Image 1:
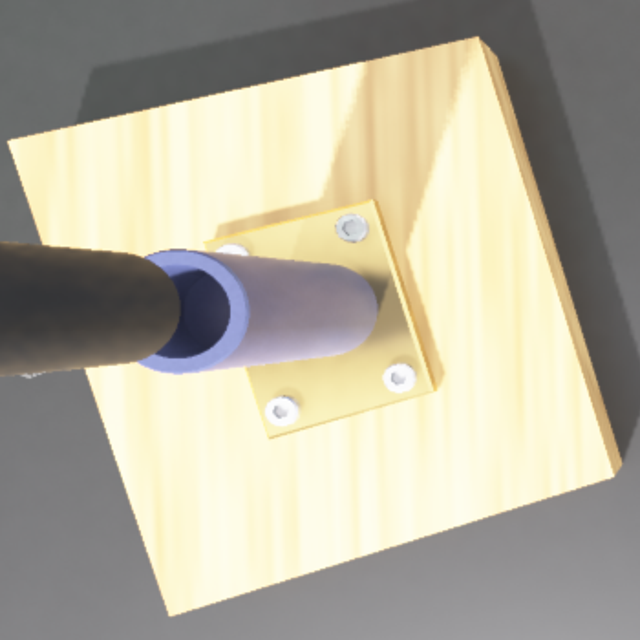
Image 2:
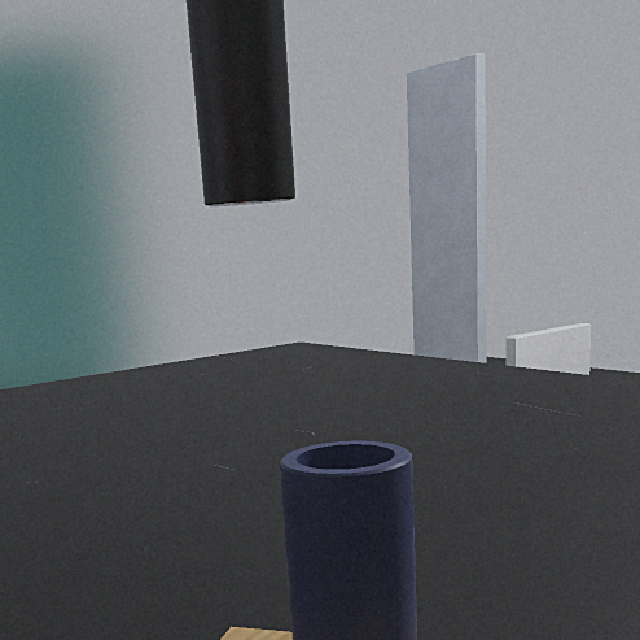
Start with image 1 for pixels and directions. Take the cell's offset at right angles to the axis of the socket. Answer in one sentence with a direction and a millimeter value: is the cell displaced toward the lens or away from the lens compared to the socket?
It is displaced 14.6 mm toward the lens.
